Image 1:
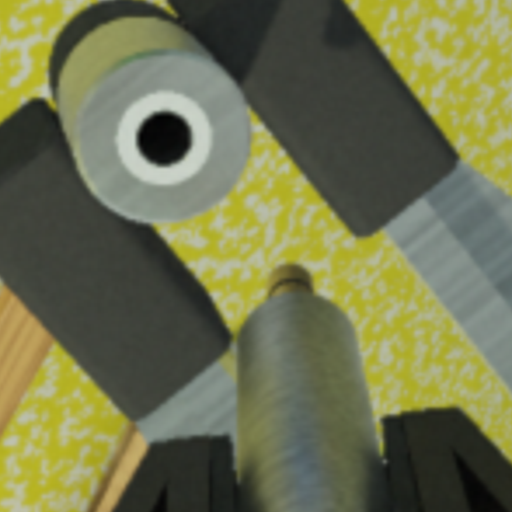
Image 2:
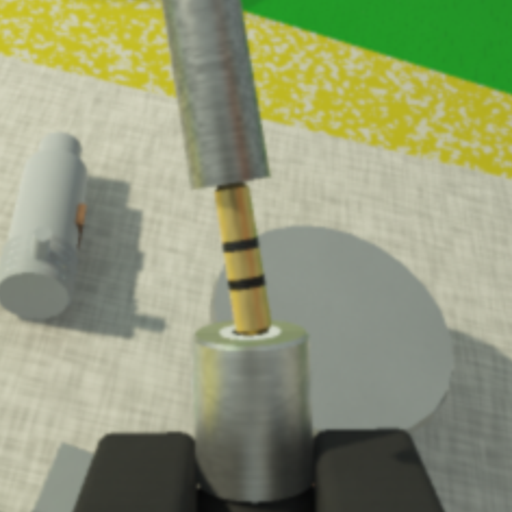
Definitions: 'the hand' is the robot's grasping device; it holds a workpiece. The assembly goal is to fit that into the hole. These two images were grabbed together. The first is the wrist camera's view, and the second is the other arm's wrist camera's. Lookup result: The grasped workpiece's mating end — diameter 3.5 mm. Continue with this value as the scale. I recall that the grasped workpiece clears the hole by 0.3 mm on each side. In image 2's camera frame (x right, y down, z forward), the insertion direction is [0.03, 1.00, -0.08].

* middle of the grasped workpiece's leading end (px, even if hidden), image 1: (289, 284)
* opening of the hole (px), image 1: (164, 138)
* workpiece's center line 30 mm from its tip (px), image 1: (308, 446)
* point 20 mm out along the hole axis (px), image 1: (207, 210)
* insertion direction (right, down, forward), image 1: [-0.24, -0.25, 0.94]
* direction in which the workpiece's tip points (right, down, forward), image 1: [-0.08, -0.26, 0.96]
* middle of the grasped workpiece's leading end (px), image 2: (254, 333)
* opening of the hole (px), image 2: (250, 331)
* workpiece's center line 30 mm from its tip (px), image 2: (204, 22)
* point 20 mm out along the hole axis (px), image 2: (244, 144)
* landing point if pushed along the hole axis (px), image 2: (256, 366)
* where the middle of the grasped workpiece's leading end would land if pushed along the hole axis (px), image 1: (281, 272)

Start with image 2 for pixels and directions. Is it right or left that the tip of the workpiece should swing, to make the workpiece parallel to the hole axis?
left

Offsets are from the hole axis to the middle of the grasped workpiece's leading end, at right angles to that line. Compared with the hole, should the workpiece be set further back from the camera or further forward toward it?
Further back

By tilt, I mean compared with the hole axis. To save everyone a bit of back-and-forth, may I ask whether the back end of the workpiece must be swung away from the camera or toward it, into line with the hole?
Toward

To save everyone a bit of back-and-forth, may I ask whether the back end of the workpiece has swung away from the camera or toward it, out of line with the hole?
Away

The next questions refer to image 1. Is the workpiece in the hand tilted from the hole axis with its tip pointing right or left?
right

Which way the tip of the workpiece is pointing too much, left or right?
It points too much to the right.
